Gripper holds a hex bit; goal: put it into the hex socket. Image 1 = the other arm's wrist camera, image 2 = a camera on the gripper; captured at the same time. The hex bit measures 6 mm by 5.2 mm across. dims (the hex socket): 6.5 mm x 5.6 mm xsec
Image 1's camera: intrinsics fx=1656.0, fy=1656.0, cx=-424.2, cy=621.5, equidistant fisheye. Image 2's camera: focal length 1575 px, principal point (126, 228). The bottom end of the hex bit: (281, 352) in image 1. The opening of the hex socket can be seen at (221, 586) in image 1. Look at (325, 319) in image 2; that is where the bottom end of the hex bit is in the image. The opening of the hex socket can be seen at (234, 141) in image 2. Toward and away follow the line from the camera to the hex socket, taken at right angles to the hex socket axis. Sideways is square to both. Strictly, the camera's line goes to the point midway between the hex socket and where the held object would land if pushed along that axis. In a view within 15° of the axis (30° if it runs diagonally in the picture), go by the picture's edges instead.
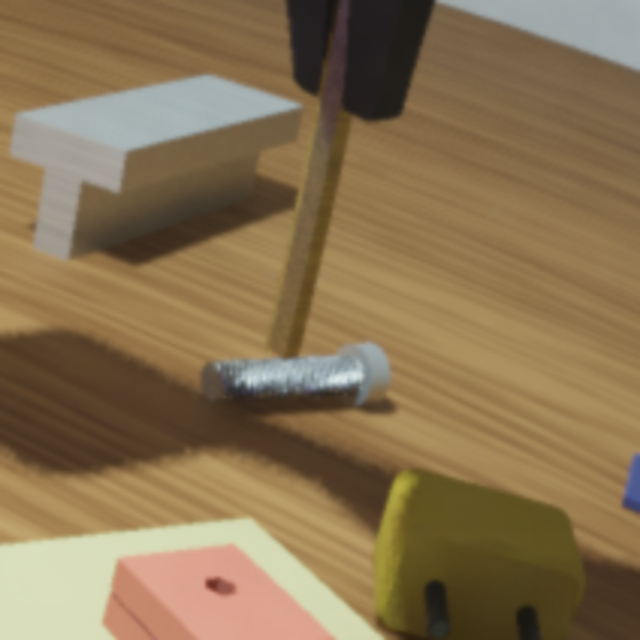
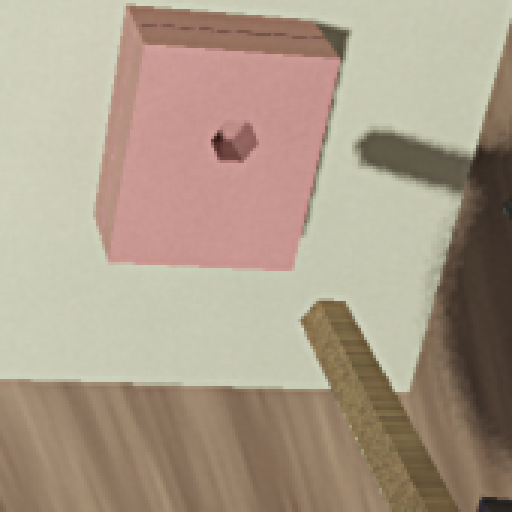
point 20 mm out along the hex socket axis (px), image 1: (249, 482)
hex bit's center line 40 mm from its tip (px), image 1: (334, 110)
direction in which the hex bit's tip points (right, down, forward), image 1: [-0.04, 0.84, 0.55]
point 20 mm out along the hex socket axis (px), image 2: (272, 215)
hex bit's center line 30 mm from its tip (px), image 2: (417, 498)
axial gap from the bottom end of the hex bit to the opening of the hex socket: 43.3 mm
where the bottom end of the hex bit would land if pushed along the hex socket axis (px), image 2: (234, 141)
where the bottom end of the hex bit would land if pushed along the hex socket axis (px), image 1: (220, 586)
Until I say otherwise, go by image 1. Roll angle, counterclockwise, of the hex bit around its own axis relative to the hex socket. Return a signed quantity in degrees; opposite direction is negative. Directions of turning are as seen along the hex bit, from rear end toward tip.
0.0
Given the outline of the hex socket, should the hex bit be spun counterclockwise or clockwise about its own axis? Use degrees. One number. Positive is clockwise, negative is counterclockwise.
0.0
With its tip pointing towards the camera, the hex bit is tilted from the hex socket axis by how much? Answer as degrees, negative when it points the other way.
0.0
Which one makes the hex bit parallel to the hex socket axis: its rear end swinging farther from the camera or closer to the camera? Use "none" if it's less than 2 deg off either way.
none
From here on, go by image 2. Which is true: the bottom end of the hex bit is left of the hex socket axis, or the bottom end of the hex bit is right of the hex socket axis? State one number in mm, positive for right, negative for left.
0.1
